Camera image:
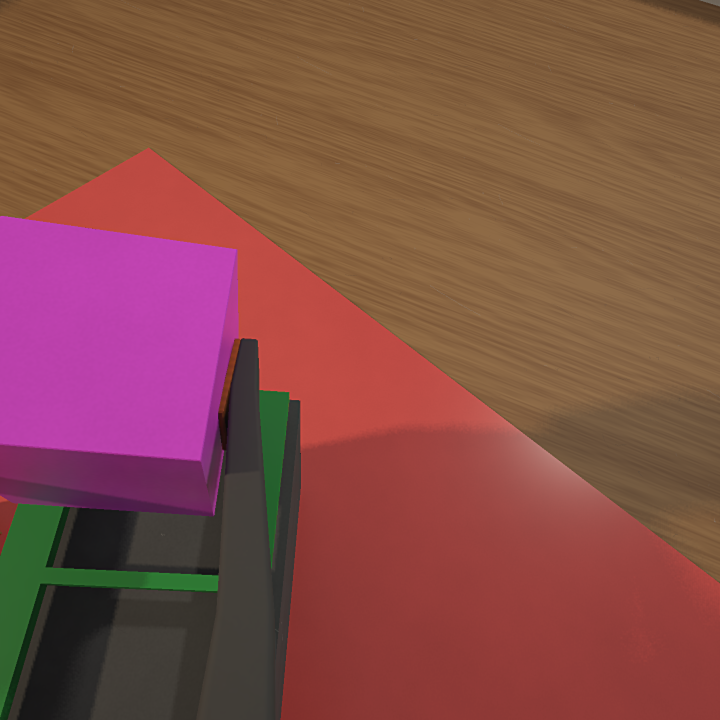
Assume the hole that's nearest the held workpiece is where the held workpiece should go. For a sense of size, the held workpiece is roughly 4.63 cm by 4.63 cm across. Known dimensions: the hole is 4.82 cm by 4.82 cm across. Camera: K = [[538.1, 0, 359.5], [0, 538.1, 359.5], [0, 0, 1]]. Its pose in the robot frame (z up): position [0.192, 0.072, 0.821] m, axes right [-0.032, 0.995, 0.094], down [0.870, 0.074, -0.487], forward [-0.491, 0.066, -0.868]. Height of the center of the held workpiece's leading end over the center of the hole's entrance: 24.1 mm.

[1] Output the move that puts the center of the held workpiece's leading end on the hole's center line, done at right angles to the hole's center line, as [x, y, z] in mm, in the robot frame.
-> [9.8, 1.5, 0.0]

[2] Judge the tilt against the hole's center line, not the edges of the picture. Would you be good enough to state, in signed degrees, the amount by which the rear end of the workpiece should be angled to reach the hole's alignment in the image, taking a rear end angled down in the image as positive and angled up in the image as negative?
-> -2°

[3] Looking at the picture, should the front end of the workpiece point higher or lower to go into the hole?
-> lower

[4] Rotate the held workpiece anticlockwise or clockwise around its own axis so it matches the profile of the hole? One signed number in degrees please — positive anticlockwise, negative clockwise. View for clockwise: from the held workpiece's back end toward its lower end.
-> 0

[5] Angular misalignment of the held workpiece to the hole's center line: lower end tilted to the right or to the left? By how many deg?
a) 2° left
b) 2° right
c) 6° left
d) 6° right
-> c

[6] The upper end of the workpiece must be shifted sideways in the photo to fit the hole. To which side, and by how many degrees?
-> Left, 6°

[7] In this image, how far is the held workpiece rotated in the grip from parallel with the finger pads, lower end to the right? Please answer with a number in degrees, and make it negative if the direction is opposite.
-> -6

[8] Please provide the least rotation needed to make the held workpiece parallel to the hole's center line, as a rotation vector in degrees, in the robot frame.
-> [6, -2, 0]

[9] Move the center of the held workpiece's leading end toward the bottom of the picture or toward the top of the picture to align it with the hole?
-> down

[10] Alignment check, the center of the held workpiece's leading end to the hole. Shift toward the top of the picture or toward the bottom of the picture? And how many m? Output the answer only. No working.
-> down, 0.0099 m

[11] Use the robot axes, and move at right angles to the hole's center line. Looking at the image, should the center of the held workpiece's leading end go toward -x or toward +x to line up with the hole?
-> +x

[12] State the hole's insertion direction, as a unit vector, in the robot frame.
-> [0.00, 0.00, -1.00]

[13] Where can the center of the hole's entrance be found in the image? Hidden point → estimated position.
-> (156,484)

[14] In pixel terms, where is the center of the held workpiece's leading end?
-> (137,420)

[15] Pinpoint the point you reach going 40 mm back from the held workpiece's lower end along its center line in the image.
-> (102,349)

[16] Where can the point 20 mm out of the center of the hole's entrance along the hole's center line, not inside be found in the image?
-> (138,462)

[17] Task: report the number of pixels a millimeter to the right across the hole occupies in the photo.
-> 3.5

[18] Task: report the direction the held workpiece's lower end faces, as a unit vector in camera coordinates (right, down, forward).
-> [-0.19, 0.45, 0.87]

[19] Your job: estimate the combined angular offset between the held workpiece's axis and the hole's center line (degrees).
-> 6°
